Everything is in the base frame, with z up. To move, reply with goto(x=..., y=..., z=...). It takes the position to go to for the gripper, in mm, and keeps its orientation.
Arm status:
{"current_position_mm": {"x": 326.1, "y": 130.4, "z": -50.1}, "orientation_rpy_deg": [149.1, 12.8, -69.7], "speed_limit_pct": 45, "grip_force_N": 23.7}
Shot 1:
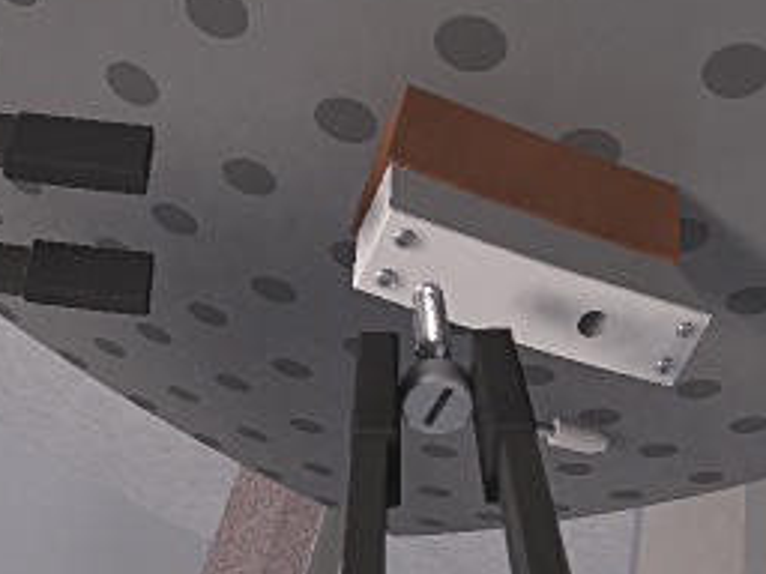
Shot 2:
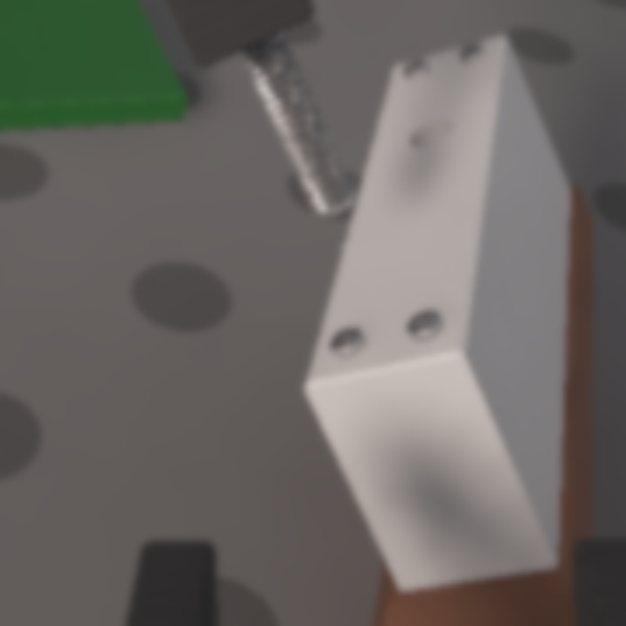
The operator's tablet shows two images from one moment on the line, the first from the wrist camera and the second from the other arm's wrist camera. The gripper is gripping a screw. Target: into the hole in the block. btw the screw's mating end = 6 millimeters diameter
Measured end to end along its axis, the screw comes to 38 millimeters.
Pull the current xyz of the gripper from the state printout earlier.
{"x": 326.1, "y": 130.4, "z": -50.1}
